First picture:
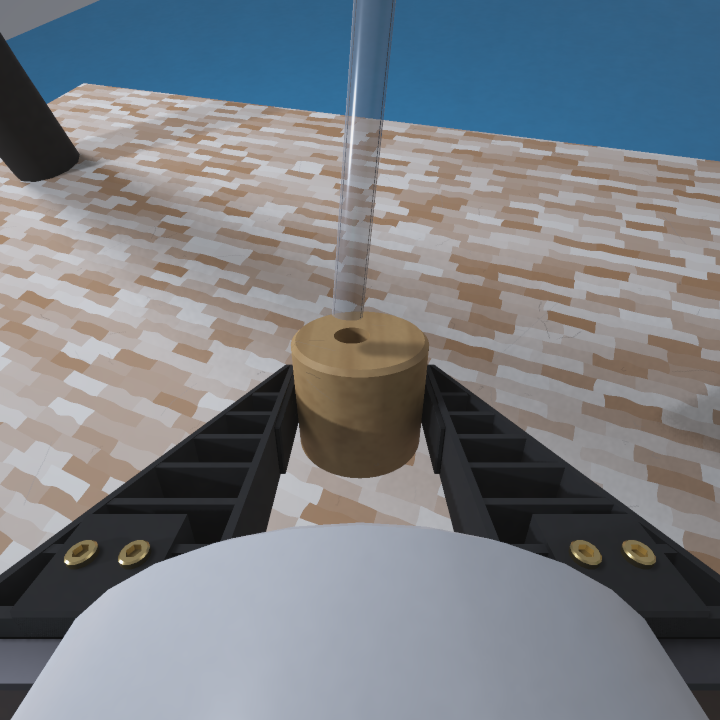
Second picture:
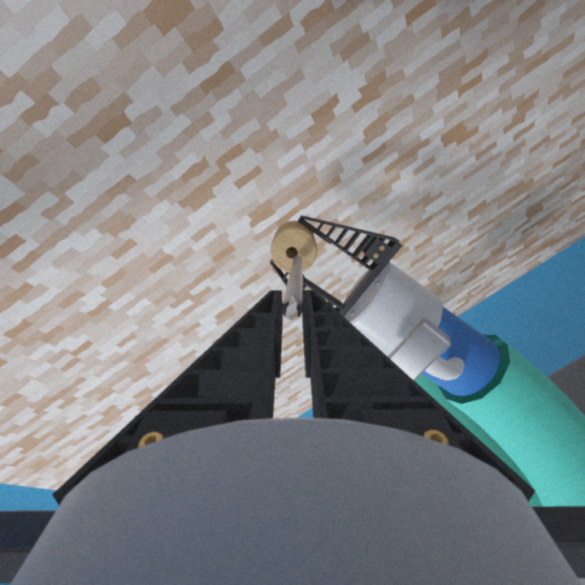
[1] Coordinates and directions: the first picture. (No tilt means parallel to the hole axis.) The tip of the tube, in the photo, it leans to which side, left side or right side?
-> left
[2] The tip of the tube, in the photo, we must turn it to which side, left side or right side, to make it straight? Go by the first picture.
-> right
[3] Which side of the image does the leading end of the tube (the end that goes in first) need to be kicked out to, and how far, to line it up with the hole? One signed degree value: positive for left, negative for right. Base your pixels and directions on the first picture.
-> -5.7°
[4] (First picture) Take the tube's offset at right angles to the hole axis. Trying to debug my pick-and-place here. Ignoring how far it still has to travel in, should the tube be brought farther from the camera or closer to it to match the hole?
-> Farther
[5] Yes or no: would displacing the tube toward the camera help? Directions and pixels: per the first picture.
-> No
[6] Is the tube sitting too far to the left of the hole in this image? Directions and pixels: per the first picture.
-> Yes
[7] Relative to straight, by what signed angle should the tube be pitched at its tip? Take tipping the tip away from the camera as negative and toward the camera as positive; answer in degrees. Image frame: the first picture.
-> -5.1°
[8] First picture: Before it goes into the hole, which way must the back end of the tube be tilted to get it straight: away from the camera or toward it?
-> The back end must be tilted 5.1° toward the camera.
